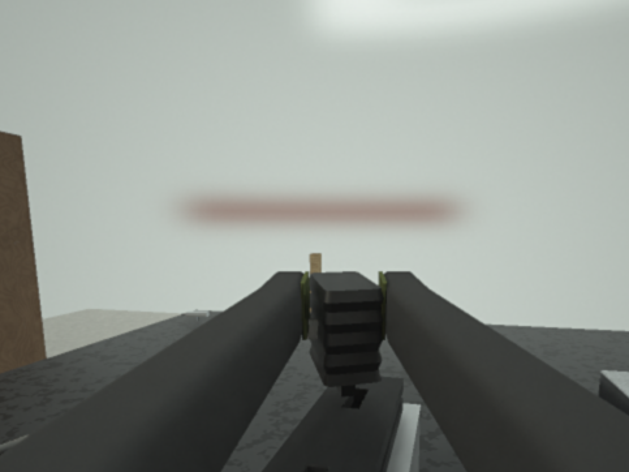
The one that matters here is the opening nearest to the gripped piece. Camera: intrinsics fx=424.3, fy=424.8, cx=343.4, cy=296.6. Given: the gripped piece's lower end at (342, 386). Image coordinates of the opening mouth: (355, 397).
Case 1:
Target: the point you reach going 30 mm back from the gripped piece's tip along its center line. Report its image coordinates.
(343, 293)
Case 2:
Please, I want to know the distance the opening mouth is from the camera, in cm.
13.7 cm
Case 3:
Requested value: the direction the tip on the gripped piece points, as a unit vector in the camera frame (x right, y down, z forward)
[-0.01, 0.97, 0.24]
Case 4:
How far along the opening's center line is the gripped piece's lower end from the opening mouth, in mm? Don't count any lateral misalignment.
3.1 mm
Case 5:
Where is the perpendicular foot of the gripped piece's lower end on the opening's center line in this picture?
(355, 388)
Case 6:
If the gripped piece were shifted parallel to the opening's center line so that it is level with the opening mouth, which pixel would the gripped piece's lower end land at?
(342, 395)
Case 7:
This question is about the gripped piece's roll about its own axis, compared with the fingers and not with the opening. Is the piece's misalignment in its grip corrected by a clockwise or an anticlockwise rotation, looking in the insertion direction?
Clockwise
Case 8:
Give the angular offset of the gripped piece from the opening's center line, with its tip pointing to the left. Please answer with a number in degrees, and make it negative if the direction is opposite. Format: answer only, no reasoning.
0
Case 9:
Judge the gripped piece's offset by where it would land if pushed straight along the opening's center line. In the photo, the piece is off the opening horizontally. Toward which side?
The left side
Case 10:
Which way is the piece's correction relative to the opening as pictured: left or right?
Right
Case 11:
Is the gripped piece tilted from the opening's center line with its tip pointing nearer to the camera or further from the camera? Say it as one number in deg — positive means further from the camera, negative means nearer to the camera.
5
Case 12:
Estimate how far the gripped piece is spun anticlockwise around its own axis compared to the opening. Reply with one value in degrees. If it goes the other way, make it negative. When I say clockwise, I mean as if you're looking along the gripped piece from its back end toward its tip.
28
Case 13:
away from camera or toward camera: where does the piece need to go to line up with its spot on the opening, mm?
toward camera, 1.7 mm
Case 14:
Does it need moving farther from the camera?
No.
